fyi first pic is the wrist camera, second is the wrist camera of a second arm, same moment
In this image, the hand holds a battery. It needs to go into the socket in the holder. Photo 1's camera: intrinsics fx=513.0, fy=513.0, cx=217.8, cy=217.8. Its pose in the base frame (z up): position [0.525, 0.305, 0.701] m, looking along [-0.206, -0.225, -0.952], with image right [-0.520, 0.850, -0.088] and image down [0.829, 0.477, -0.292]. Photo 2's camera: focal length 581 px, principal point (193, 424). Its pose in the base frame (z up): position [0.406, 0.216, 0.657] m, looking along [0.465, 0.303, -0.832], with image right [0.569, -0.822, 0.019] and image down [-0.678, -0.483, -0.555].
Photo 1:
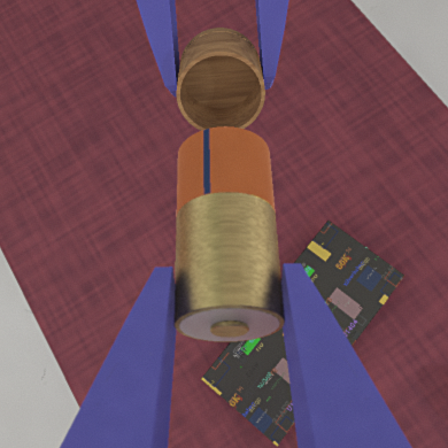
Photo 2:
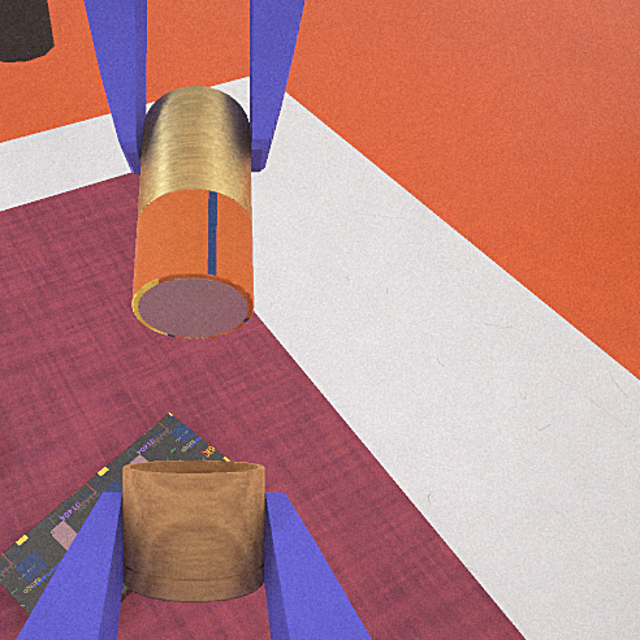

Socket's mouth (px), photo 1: (220, 95)
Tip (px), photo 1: (223, 155)
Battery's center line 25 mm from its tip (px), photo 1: (226, 233)
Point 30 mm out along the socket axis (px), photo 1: (221, 139)
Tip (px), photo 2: (193, 310)
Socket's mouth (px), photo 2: (193, 466)
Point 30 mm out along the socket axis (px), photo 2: (193, 322)
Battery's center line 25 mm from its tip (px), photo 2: (194, 215)
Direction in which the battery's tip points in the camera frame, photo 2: [-0.02, 0.94, -0.35]
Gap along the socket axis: 33 mm
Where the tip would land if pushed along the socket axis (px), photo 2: (193, 464)
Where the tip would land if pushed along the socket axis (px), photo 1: (222, 105)
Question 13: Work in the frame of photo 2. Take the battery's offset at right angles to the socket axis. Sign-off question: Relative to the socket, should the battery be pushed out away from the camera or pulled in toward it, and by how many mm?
In toward the camera, 3 mm
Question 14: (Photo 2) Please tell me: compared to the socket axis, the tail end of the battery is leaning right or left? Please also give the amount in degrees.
1° right
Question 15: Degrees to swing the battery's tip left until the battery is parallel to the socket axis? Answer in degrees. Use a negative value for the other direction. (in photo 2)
-1
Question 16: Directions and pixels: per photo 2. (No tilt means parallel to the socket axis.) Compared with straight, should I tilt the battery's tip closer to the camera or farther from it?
Farther from the camera.
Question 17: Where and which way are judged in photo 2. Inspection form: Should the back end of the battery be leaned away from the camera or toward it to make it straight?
The back end should be leaned 22° toward the camera.
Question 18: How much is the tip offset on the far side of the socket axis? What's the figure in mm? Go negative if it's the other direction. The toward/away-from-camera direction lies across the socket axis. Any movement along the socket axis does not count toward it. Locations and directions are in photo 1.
+3
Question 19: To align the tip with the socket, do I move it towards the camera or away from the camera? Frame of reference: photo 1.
Towards
